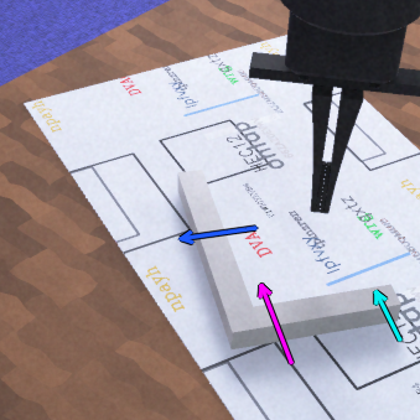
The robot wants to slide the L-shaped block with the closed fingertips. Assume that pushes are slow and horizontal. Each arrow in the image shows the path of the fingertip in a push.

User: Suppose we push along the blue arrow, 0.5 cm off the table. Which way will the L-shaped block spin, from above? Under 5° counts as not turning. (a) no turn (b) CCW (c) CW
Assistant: b
